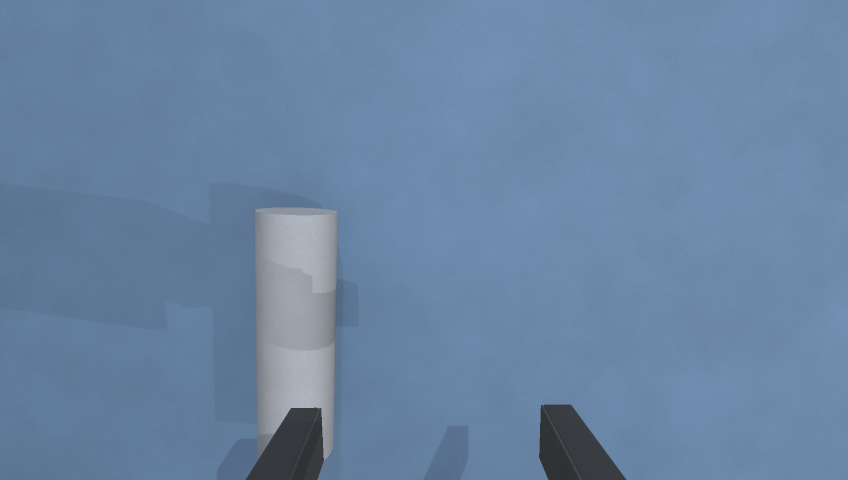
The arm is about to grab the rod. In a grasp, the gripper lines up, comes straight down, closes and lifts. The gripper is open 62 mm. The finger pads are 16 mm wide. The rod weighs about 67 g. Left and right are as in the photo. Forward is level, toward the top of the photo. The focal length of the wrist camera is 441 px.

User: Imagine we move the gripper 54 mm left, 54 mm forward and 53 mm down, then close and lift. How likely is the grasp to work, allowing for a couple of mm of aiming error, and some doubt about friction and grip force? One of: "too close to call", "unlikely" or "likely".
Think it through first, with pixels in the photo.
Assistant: Open fingertips: (207, 223) and (368, 221)
Their height above the table: 18 mm
Way in: clear.
The fingers overlap it by 13 mm from their tips.
Width at the pads: 30 mm
Once gripped, the pads press on it about 10° from head-on.
Weight: about 67 g
Center of mass: (296, 334), 46 mm horizontally from the middle of where it's gripped
The pads can hold that.
Answer: likely

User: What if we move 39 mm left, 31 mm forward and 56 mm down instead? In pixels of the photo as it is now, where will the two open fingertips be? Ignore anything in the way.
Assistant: (254, 279) and (409, 277)

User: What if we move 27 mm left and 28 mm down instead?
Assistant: (261, 387) and (440, 384)

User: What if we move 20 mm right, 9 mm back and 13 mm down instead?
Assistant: (395, 435) and (590, 432)

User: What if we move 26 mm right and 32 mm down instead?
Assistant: (414, 381) and (587, 379)
